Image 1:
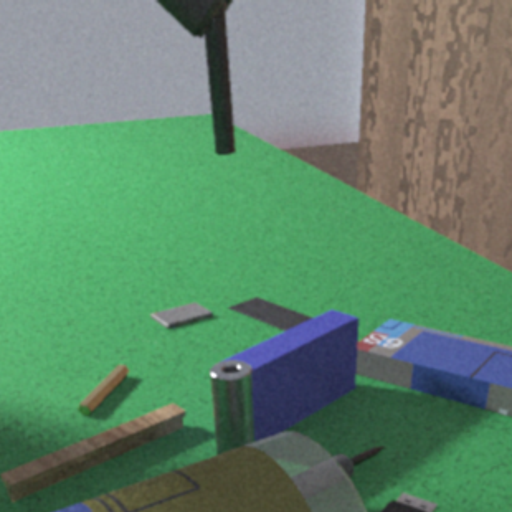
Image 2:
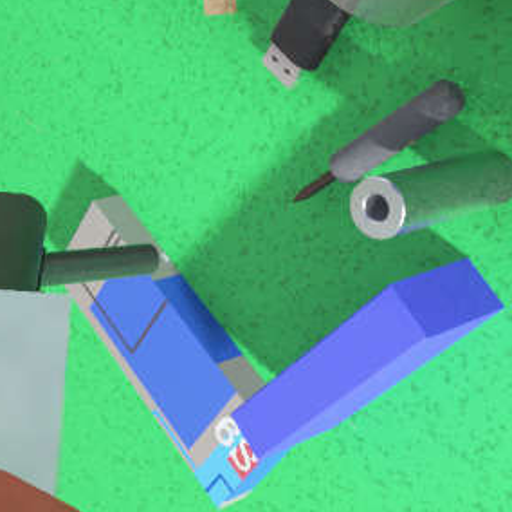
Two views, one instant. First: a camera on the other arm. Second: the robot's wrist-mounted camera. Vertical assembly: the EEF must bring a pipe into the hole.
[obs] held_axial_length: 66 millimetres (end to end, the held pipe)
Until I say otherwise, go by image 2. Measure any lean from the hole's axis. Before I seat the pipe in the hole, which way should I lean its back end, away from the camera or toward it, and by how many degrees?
Away from the camera, by 4 degrees.

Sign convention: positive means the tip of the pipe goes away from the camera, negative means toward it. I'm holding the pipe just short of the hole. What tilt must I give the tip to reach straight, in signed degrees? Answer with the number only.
-4

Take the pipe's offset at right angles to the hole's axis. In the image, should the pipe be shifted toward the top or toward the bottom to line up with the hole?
Toward the bottom

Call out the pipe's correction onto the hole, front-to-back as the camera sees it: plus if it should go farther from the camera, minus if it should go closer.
-1.8 mm

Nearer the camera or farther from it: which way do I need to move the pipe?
Nearer the camera.

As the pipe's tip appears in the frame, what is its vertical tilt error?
Tip tilted down

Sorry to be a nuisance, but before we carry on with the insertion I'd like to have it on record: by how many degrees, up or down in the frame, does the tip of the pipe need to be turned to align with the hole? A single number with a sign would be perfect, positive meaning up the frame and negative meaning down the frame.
+6°

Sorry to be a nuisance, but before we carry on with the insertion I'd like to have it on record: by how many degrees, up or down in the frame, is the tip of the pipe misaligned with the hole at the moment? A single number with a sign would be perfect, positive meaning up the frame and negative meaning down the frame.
-6°
